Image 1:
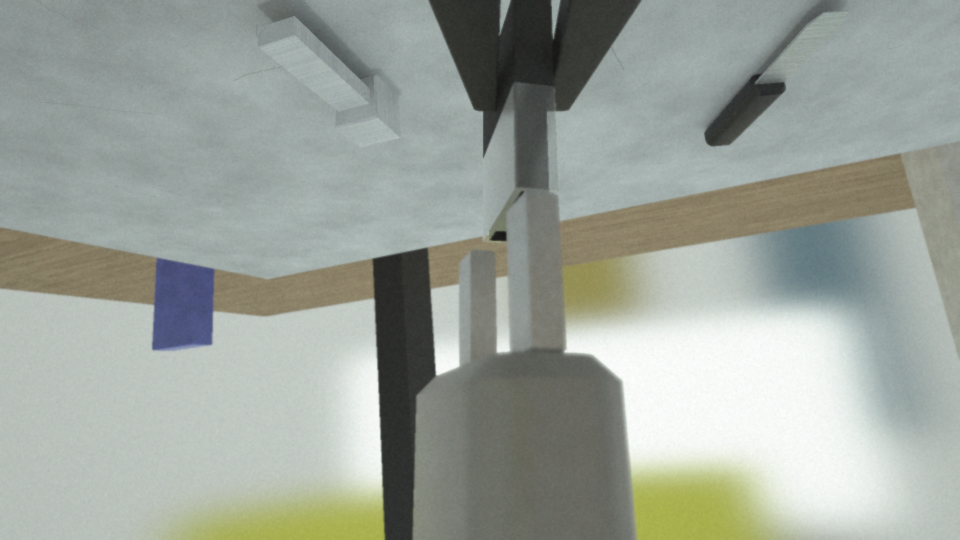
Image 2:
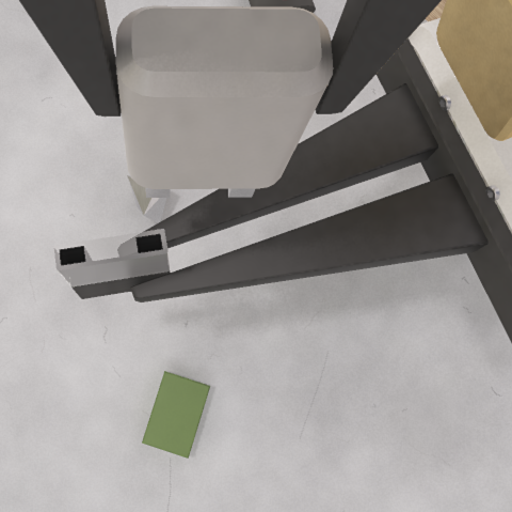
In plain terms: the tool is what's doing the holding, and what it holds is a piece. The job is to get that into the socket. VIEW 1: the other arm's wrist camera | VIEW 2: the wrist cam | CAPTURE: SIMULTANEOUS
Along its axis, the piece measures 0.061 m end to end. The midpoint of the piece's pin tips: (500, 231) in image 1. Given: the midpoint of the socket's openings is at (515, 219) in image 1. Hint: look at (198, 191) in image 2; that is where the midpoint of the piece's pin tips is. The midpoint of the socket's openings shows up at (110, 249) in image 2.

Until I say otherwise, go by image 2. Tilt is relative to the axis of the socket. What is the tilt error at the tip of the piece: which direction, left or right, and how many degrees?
Left, 3°

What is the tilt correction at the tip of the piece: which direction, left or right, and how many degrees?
Right, 3°

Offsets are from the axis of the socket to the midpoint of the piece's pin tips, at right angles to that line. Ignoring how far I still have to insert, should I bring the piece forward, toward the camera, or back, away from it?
I should bring it forward.

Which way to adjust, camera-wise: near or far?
Near.
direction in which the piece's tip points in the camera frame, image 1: [-0.01, -0.96, 0.29]

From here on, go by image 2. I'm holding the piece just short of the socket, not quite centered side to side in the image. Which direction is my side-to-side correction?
Leftward.
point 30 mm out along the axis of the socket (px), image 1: (517, 377)
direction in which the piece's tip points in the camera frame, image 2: [-0.04, 0.24, 0.97]
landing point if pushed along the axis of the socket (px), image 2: (197, 206)
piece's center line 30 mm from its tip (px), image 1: (505, 462)
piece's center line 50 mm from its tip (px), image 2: (219, 79)
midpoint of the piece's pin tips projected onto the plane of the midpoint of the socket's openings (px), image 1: (499, 156)

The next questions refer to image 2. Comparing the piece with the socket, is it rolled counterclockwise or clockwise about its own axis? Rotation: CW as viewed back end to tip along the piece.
clockwise

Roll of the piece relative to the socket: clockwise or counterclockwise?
clockwise

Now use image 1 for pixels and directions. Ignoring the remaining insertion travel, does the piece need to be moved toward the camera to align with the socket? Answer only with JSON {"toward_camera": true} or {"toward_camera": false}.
{"toward_camera": false}

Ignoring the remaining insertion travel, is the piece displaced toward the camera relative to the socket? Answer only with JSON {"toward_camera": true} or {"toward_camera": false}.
{"toward_camera": true}
